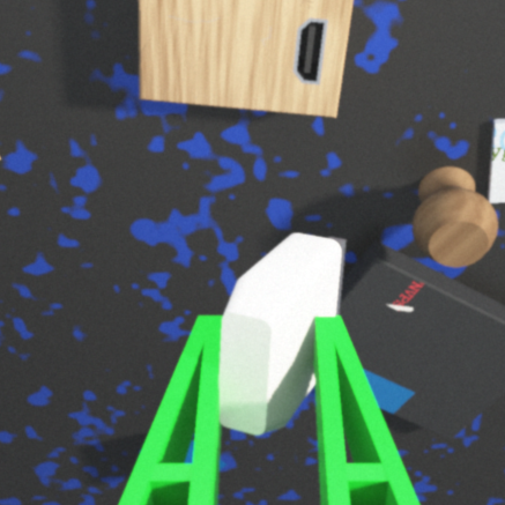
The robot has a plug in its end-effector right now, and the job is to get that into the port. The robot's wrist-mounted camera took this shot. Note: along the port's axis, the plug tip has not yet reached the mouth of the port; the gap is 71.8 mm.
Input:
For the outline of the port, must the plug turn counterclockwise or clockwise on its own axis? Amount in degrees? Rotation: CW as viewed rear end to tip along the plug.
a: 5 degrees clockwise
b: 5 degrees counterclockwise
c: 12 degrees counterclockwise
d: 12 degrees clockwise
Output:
a
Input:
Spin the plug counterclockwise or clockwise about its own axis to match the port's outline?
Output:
clockwise
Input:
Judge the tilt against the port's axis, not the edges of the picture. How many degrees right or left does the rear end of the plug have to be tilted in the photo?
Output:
18° right.
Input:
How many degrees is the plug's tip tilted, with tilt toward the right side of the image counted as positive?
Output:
18°
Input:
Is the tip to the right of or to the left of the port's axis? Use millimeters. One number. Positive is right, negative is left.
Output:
3.4
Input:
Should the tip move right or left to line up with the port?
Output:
left
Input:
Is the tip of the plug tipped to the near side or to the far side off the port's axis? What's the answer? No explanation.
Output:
far side
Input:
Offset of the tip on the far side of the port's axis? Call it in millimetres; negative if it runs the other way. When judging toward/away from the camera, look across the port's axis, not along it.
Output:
4.4
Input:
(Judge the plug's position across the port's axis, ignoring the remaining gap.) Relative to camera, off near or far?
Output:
Far
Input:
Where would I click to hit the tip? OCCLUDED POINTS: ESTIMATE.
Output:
[328, 278]
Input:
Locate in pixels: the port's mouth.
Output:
[309, 51]
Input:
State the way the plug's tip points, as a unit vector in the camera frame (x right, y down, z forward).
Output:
[0.36, -0.25, 0.90]
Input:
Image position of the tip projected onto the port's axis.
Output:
[306, 257]
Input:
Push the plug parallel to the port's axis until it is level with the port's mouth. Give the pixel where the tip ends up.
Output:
[324, 69]
